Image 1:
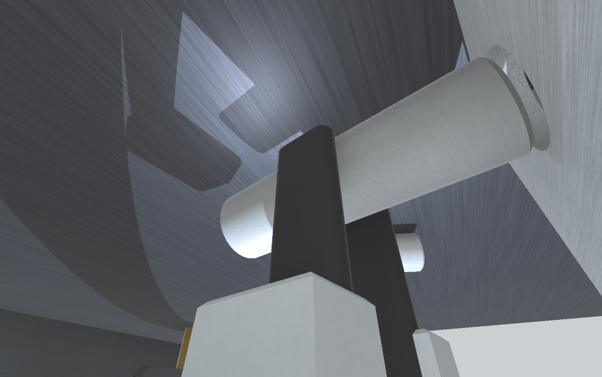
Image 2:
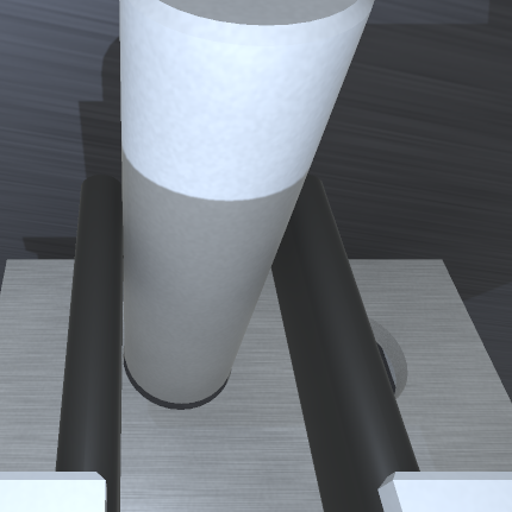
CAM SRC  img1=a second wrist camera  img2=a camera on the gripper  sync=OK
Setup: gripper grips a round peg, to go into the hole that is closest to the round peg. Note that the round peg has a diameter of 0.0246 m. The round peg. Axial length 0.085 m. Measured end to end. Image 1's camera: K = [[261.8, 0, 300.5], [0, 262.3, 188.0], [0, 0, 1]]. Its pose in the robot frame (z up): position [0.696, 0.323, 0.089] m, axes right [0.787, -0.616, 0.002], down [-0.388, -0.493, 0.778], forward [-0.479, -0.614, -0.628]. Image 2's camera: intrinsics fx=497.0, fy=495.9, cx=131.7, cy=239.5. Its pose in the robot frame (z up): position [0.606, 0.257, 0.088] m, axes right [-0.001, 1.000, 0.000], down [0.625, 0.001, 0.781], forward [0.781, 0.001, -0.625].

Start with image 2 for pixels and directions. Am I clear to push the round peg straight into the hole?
Yes. It's lined up and straight, so push it straight in.
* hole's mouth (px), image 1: (515, 98)
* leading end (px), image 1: (505, 104)
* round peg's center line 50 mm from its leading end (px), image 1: (321, 190)
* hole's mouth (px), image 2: (177, 355)
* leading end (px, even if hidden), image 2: (178, 352)
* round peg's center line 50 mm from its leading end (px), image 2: (203, 207)
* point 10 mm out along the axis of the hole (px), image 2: (180, 335)
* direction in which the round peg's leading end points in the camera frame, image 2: [-0.01, 0.62, 0.78]
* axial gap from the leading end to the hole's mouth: 2.0 mm
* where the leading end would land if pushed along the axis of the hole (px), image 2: (177, 356)
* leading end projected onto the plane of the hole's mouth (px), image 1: (516, 99)
